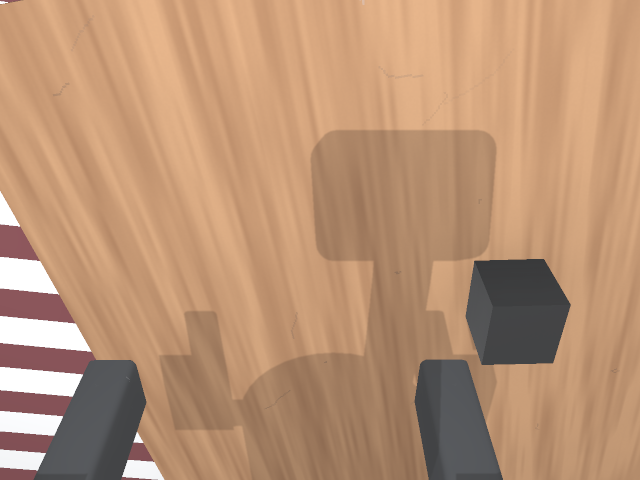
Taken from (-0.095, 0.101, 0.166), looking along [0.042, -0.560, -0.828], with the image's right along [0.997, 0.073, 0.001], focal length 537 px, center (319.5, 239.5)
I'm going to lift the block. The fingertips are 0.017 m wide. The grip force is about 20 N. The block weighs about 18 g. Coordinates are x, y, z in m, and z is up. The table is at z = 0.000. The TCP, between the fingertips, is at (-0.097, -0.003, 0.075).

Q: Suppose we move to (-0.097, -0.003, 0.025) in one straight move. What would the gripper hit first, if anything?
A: Nothing

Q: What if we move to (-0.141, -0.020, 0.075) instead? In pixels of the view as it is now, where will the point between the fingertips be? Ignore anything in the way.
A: (109, 416)

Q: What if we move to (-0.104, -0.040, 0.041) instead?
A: (261, 374)

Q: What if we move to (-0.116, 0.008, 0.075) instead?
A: (198, 344)
